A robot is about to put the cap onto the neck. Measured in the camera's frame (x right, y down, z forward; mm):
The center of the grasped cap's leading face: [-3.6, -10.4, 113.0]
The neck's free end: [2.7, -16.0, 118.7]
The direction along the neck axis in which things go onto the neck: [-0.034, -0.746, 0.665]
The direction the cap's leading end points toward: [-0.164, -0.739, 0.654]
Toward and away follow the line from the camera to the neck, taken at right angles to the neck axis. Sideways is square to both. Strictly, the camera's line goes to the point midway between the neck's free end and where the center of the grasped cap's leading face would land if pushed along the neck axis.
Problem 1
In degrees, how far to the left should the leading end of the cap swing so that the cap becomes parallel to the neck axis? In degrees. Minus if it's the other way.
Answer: -7
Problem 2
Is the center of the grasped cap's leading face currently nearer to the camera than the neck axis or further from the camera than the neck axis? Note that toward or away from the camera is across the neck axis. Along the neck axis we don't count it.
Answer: Nearer
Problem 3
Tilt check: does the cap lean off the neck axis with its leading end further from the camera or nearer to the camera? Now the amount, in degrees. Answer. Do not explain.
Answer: 0°
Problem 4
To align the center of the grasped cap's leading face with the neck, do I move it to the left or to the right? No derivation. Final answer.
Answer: Right
